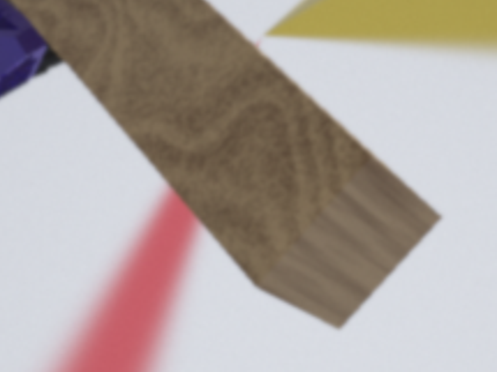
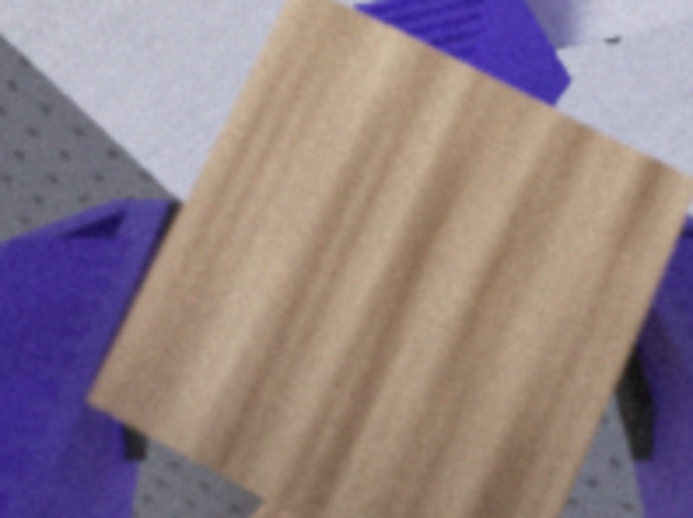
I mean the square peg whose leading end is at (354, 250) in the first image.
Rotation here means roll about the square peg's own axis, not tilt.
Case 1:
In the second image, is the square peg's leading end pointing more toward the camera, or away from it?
Away
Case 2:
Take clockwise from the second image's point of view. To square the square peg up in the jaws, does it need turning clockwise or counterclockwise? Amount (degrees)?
26 degrees counterclockwise
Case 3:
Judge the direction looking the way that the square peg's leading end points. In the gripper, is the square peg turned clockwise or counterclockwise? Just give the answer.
Clockwise
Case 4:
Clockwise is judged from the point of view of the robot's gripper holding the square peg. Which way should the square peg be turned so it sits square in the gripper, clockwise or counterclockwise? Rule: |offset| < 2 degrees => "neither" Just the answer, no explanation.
Counterclockwise
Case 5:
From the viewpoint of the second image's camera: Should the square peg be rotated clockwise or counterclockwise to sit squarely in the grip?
Counterclockwise
